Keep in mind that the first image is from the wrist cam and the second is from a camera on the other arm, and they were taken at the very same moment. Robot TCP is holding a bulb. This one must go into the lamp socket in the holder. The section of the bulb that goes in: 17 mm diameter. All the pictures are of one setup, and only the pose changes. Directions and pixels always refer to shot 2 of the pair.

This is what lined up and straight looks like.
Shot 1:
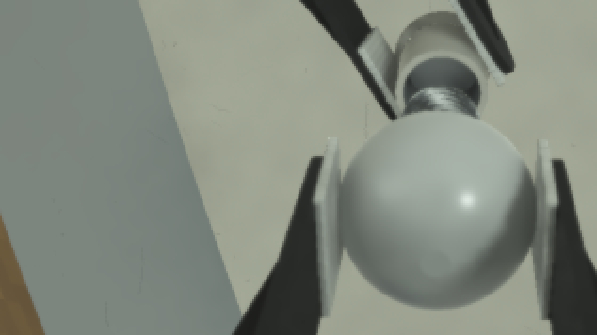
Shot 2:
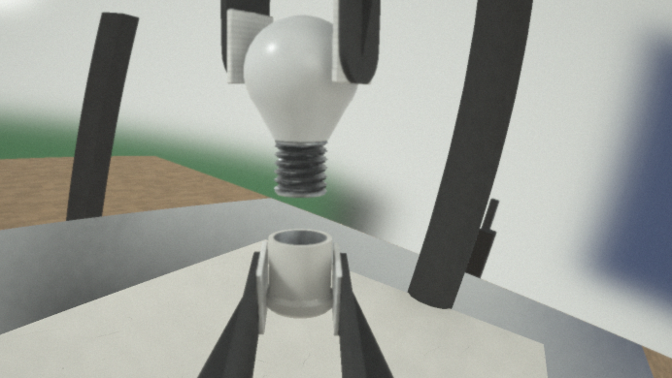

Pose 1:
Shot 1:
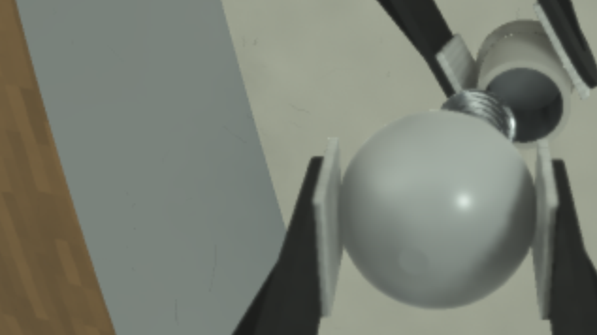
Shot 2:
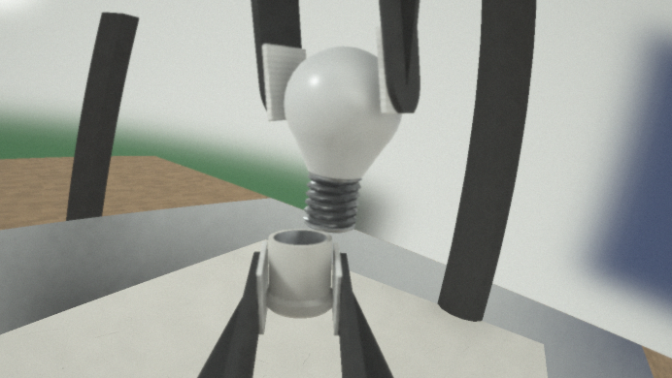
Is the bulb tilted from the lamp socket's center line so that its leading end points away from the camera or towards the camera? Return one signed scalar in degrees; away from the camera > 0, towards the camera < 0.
3
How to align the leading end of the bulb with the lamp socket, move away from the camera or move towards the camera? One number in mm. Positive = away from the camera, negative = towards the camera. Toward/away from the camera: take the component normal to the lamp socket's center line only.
2.4
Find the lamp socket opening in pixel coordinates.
[300, 237]
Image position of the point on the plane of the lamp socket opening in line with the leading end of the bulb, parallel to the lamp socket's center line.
[328, 239]

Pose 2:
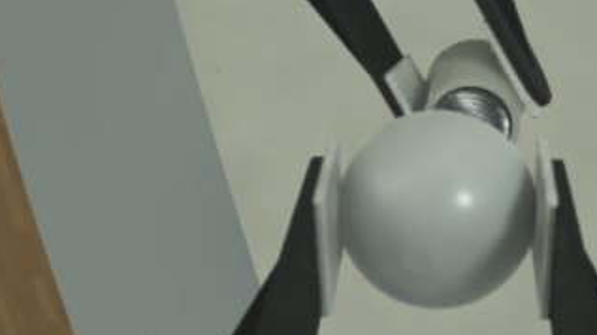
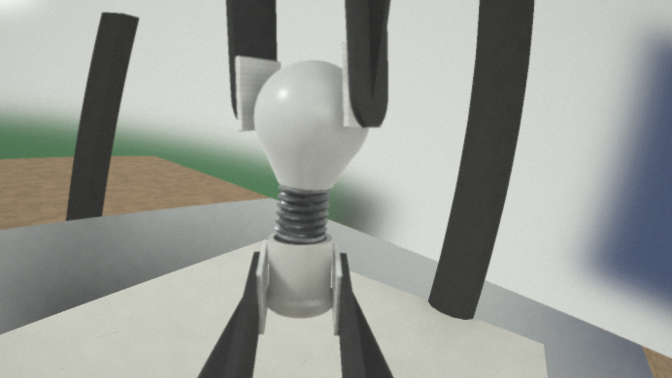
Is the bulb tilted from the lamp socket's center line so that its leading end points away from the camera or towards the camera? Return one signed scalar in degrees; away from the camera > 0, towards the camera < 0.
2
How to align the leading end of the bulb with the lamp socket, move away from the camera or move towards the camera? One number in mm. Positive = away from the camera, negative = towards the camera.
0.2
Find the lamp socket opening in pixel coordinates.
[300, 237]
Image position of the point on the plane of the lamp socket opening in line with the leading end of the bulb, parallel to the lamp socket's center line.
[300, 237]

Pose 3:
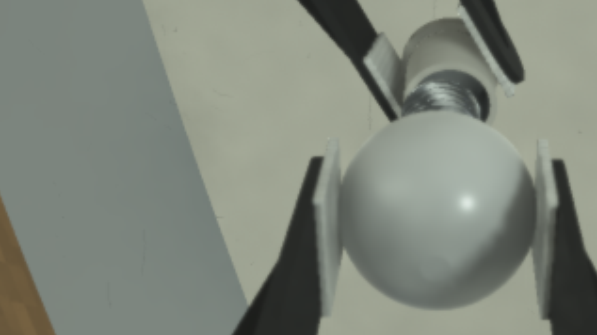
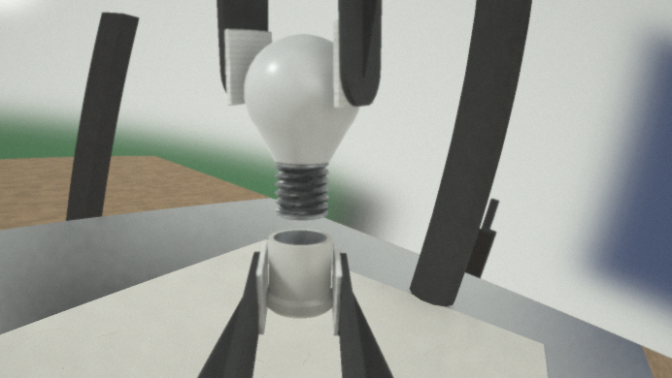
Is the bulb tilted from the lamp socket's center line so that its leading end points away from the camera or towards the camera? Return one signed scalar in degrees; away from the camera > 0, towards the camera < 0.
0
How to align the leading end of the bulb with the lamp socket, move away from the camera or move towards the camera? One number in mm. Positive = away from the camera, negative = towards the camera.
3.0
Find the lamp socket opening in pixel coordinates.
[300, 237]
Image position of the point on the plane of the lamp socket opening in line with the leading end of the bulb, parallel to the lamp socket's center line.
[301, 240]

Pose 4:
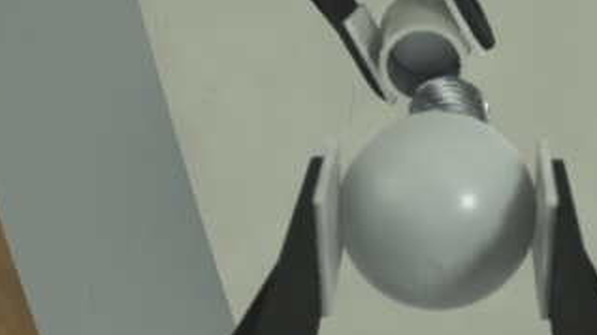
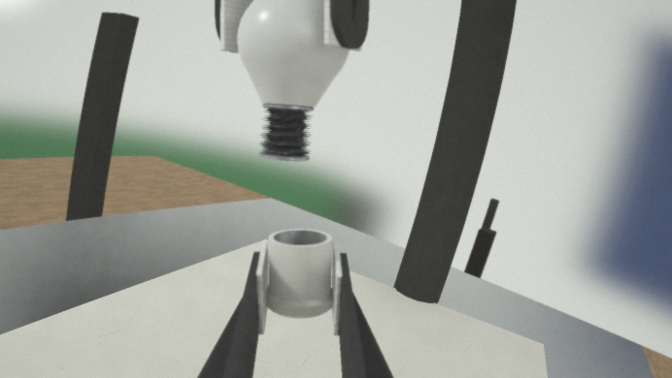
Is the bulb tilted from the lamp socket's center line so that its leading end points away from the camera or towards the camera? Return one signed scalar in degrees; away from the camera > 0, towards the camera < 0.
-2
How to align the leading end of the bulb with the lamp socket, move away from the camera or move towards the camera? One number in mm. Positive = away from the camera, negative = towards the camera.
-3.1
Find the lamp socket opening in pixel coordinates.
[300, 237]
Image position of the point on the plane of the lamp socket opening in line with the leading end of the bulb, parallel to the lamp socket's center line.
[284, 234]

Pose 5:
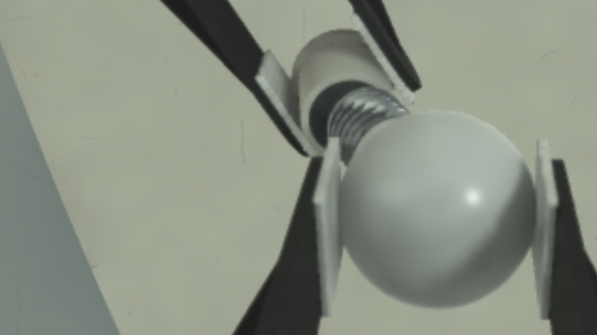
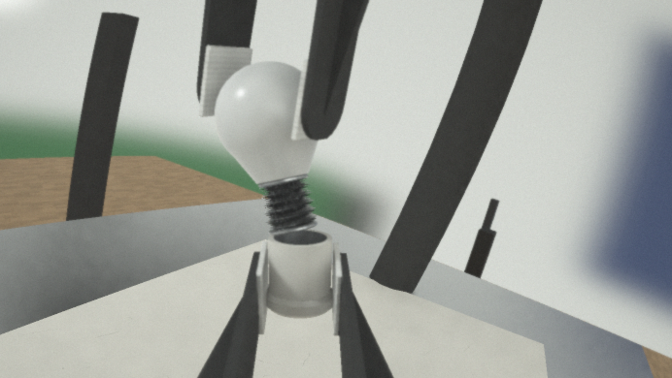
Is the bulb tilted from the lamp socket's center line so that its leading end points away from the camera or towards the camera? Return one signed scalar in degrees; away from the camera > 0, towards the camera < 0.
-9
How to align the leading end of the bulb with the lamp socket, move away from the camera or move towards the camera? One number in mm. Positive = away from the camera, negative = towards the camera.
-1.6
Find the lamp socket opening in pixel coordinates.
[300, 237]
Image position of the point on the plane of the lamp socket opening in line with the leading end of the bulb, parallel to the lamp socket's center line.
[293, 235]
